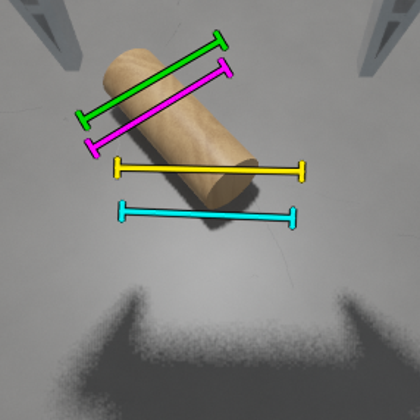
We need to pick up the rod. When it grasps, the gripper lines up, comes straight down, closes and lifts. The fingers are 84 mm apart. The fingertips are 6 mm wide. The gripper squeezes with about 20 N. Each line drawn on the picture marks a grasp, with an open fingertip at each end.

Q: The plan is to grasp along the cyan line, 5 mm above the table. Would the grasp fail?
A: Yes
